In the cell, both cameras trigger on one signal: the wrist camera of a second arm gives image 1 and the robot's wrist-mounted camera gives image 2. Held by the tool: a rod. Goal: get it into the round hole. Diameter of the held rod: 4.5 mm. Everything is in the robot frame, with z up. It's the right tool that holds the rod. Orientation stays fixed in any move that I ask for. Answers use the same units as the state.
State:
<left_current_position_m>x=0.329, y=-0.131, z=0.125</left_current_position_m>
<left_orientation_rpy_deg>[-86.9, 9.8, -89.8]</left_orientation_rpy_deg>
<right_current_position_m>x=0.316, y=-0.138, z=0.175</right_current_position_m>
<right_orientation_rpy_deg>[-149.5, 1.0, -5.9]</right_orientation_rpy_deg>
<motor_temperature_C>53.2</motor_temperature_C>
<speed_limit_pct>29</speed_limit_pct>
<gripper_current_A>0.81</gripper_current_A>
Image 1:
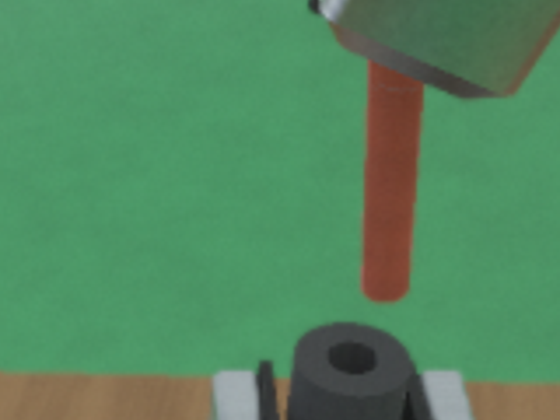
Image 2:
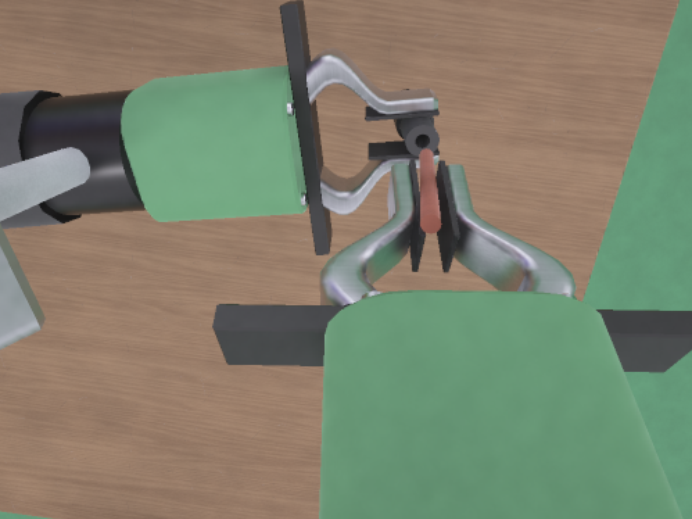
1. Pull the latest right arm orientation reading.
[-149.5, 1.0, -5.9]

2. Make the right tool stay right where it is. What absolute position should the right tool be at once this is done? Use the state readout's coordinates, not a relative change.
x=0.316, y=-0.138, z=0.175
